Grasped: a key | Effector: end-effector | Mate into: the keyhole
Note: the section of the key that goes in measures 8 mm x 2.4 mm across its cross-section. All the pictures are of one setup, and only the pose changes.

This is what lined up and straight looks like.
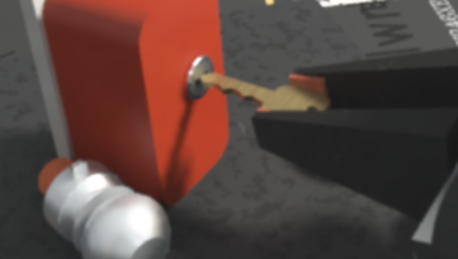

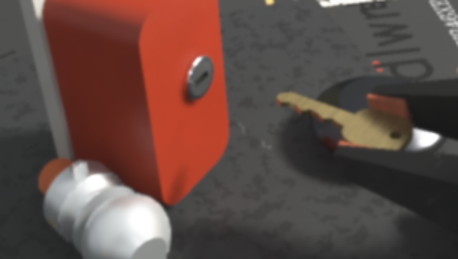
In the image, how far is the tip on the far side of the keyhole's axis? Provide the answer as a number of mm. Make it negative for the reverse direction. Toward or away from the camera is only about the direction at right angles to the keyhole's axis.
8.5
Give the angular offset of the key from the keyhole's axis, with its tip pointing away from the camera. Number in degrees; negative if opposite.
3

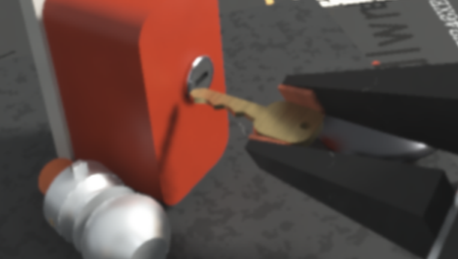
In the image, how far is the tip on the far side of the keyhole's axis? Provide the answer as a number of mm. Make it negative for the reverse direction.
-8.0
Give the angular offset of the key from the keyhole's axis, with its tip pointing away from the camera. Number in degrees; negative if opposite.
-1

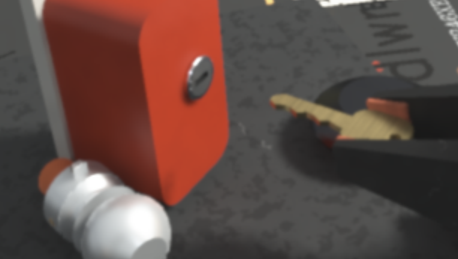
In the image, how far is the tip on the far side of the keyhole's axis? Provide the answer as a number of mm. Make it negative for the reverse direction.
-0.1
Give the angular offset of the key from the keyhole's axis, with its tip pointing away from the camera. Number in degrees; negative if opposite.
0

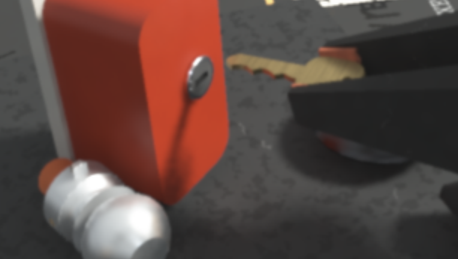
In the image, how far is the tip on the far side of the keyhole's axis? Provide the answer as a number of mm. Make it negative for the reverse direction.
-2.3
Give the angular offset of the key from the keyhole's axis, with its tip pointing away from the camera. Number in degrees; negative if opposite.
-1

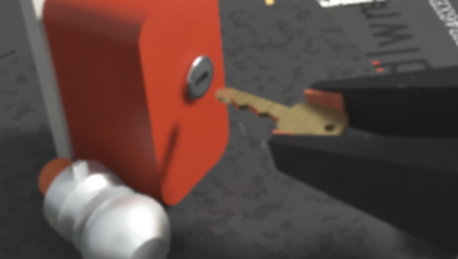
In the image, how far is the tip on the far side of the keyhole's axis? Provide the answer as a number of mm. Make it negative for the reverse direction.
-4.4
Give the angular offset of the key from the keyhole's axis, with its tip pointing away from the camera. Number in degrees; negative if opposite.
3
